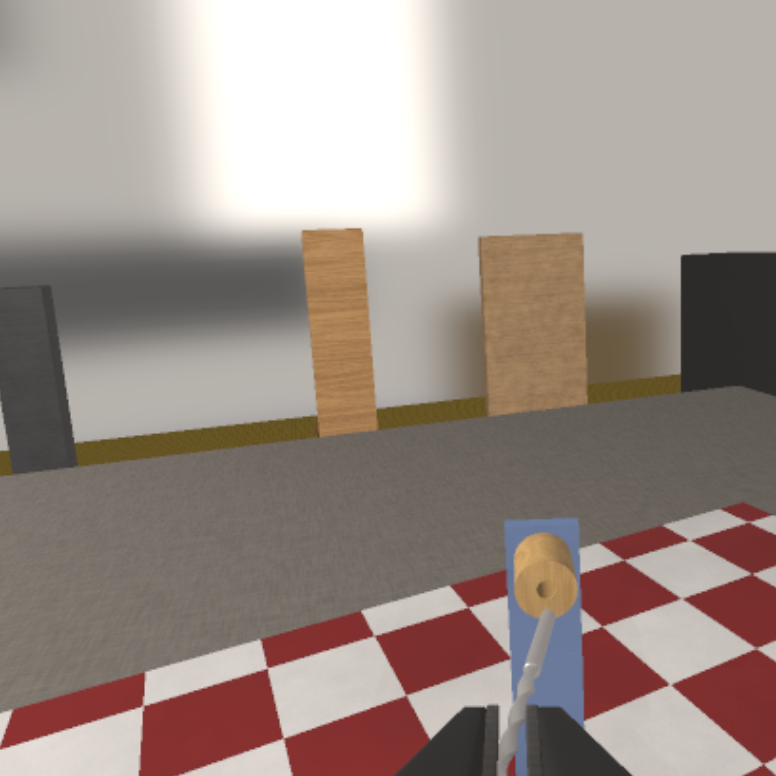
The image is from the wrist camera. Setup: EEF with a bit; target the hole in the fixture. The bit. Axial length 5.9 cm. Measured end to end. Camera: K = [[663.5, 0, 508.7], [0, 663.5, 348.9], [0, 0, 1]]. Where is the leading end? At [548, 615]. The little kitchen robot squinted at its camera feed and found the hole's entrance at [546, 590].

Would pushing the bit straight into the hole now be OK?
No. Tilt the bit's rear end 11° right and 6° to the far side, pivoting on its leading end. Shift the bit 0.34 cm to the far side. Then push it straight in.

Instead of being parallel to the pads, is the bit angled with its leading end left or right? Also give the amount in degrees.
11° right

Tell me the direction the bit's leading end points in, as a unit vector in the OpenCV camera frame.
[0.20, -0.07, 0.98]
